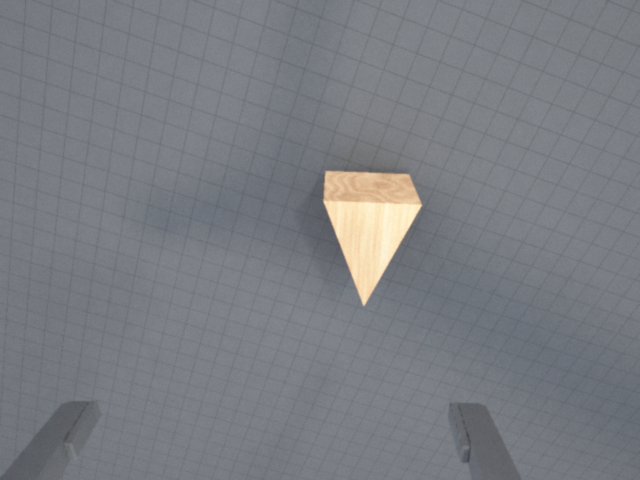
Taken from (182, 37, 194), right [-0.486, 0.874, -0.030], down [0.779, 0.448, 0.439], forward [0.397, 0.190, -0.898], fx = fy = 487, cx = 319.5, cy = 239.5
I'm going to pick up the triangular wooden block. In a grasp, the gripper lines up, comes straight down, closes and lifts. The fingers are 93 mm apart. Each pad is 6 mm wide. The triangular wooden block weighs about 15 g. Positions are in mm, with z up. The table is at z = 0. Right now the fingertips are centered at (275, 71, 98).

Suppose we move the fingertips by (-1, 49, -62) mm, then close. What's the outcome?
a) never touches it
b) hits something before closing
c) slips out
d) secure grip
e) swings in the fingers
a

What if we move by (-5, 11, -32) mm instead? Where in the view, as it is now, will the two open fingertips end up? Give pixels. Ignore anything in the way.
(179, 338) and (465, 338)

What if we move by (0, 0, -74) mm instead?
(179, 270) and (409, 269)

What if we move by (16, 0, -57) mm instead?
(151, 324) and (392, 324)

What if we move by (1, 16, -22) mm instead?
(176, 375) and (471, 376)

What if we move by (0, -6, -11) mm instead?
(98, 369) and (424, 370)
